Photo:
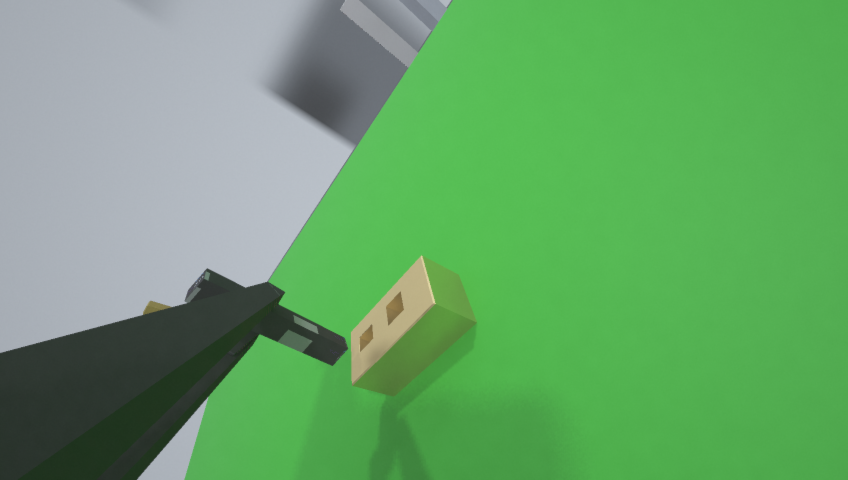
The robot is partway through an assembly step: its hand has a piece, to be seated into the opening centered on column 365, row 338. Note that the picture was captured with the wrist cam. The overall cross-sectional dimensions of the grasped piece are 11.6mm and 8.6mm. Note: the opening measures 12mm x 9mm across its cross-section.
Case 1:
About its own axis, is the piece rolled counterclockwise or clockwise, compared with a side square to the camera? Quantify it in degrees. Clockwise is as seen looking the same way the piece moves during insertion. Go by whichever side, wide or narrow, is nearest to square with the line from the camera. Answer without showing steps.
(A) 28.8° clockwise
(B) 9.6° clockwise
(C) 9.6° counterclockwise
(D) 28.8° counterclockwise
A
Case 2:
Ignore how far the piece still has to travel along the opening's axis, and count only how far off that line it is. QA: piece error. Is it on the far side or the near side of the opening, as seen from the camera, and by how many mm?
Far side, 2.5 mm
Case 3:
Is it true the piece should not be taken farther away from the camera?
Yes
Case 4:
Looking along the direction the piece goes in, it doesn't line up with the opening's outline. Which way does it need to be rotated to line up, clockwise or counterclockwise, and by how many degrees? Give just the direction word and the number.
clockwise 16.4
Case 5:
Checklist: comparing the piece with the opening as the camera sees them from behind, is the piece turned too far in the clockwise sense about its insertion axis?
No
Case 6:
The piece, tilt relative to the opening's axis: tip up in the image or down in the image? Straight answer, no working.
down
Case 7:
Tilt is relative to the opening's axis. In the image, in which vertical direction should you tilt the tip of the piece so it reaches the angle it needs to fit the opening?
Up
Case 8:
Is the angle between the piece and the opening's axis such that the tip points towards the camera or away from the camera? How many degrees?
away, 7.8°
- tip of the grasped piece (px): (338, 351)
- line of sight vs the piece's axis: 58.4°
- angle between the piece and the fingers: 62.5°
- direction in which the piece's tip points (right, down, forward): [0.64, 0.54, 0.55]
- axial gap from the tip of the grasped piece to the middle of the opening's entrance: 10.4 mm
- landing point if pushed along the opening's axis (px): (356, 357)
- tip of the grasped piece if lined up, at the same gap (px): (348, 332)
